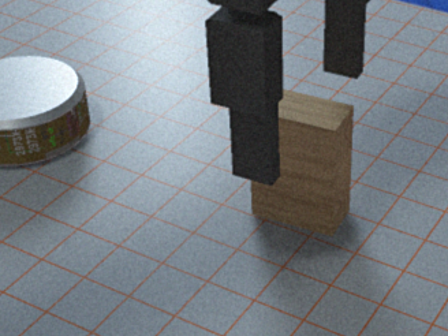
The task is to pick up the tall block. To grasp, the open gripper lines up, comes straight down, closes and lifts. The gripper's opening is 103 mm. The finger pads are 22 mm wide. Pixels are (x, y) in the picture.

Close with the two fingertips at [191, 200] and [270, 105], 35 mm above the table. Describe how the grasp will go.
The fingers miss it, and close on air.
